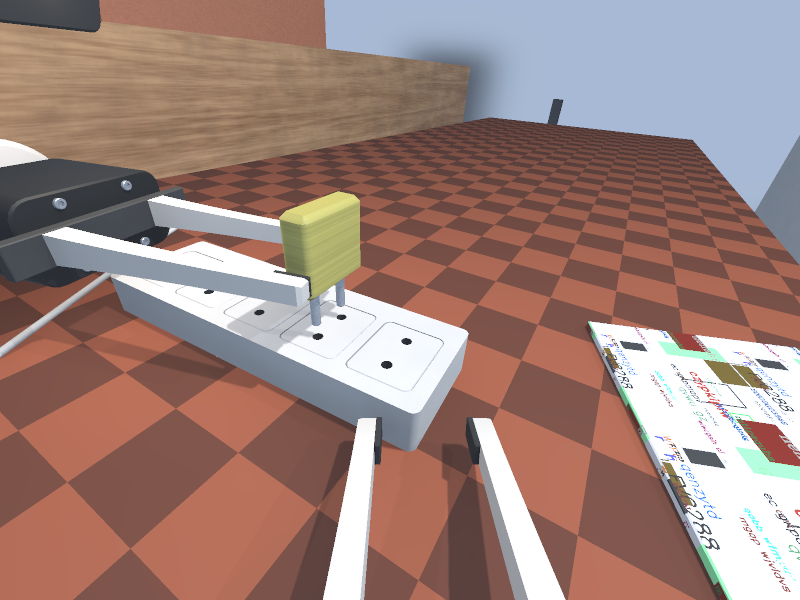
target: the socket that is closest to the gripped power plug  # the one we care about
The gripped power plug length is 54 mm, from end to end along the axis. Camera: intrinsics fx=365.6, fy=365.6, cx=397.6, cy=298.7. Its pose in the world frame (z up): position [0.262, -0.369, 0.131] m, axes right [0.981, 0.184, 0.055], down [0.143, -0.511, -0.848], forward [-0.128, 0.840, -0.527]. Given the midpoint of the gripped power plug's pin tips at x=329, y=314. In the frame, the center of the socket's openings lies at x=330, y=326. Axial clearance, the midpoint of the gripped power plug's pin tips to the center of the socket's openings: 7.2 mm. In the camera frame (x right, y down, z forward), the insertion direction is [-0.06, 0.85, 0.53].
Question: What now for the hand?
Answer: It's lined up and straight, so push it straight in.
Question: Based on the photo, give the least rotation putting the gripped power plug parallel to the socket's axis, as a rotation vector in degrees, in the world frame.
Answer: [0, 0, 0]
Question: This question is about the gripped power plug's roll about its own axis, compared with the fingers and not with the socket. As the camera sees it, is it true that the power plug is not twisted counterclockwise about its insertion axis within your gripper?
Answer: Yes
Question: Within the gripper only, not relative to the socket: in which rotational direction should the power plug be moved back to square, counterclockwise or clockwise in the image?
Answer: Counterclockwise
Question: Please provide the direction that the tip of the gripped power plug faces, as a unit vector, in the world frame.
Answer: [0.01, 0.00, -1.00]
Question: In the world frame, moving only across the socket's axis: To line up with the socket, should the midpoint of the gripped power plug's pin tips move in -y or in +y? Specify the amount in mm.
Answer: -y, 0.1 mm
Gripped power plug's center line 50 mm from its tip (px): x=322, y=213
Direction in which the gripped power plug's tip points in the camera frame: [-0.05, 0.85, 0.53]
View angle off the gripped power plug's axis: 55.9°
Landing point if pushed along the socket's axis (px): x=329, y=326
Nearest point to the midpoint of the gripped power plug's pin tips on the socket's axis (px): x=329, y=314
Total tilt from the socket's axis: 0.4°
